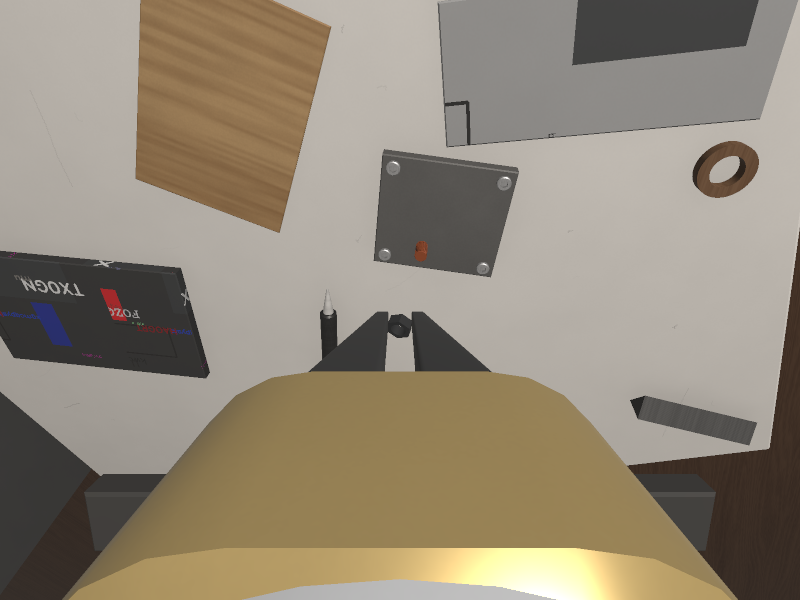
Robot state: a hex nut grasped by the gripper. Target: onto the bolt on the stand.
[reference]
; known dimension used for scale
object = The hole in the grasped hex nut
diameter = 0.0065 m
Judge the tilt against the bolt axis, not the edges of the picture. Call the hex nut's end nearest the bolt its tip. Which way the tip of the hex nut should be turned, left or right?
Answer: It should be turned to the left.
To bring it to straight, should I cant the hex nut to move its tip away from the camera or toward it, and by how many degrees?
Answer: Tip away from the camera, 10°
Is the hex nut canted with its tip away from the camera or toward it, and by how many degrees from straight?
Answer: Tip toward the camera, 10°
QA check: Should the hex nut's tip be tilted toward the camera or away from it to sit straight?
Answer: The tip should be tilted 10° away from the camera.
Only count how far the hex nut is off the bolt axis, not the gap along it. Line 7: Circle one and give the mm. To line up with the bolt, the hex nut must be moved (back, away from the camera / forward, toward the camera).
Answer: Forward, toward the camera, 13.9 mm
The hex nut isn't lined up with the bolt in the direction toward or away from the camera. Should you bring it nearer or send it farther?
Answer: Nearer
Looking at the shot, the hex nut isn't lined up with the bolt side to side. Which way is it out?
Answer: Left
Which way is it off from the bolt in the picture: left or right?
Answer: Left
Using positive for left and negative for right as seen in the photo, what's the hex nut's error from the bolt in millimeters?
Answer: +4.7 mm
